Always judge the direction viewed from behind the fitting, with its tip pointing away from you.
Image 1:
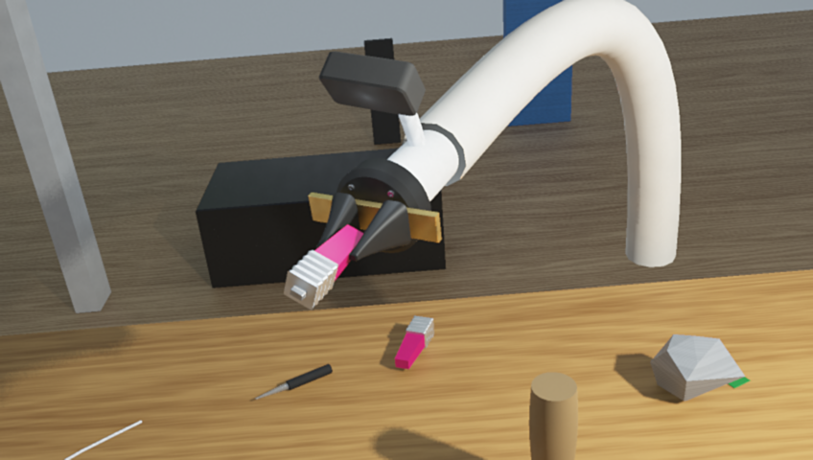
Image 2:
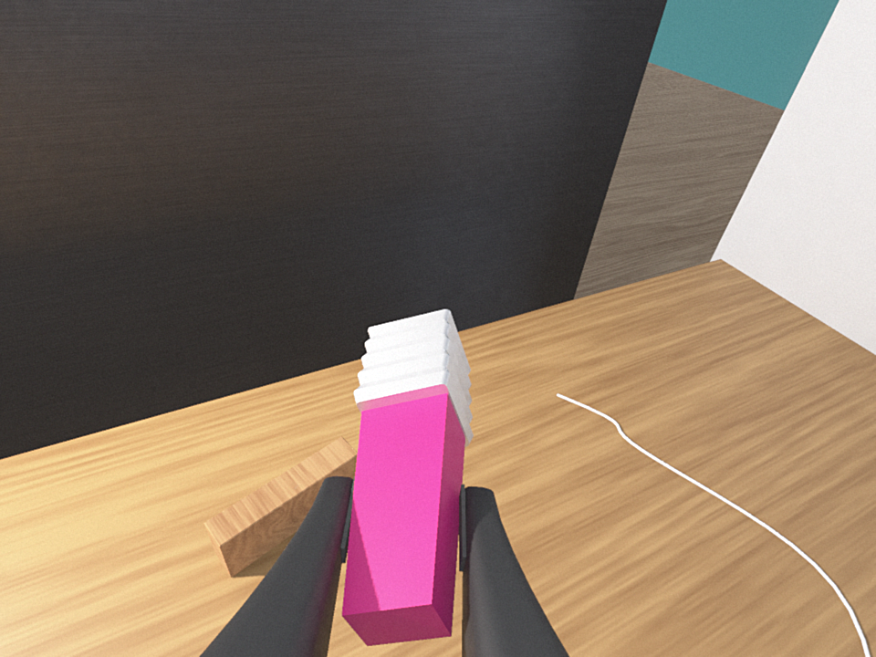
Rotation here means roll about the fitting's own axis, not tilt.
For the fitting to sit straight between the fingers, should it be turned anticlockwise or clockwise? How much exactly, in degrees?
22° clockwise
